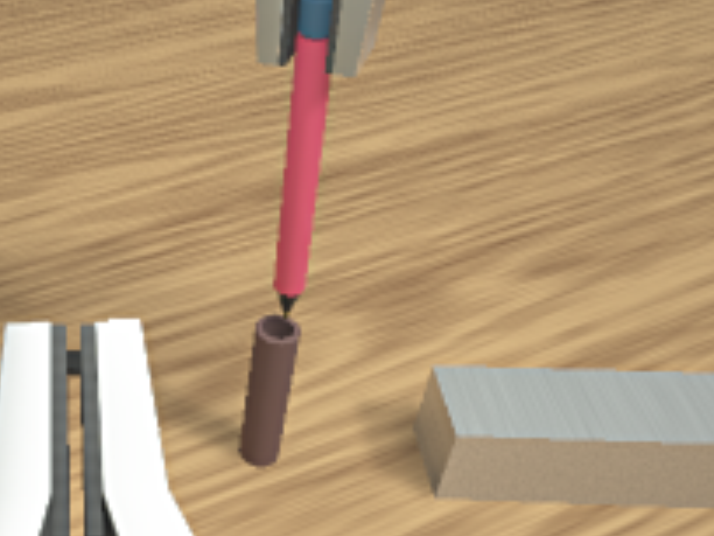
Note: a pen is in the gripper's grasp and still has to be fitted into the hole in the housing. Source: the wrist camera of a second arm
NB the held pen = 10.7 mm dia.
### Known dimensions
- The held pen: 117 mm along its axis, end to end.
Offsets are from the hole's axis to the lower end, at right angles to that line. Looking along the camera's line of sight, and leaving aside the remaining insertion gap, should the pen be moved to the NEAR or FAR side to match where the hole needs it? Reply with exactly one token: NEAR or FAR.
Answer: NEAR
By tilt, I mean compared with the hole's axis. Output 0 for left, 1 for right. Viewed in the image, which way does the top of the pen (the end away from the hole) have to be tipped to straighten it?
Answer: 1
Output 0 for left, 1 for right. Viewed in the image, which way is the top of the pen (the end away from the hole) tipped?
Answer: 0
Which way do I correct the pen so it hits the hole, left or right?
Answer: left
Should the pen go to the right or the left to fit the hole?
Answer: It should go to the left.
